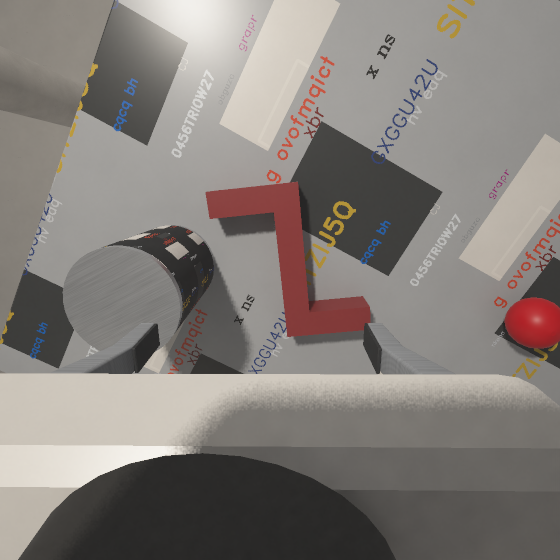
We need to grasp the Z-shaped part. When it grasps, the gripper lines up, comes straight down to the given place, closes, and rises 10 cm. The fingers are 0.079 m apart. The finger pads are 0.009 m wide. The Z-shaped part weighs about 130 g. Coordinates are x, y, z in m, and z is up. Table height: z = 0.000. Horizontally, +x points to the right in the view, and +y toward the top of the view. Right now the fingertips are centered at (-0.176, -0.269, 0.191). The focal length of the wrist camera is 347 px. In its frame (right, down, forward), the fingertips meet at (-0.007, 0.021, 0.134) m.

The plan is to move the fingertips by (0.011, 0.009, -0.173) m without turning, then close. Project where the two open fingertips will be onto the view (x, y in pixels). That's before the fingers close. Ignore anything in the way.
(241, 239) and (334, 238)

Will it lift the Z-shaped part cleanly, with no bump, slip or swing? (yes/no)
yes

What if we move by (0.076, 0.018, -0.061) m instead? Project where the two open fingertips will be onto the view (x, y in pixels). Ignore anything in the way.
(336, 256) and (484, 255)

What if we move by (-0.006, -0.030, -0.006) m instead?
(156, 392) and (340, 393)

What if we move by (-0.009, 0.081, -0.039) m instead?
(153, 123) and (336, 121)

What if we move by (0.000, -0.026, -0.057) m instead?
(198, 333) and (338, 333)
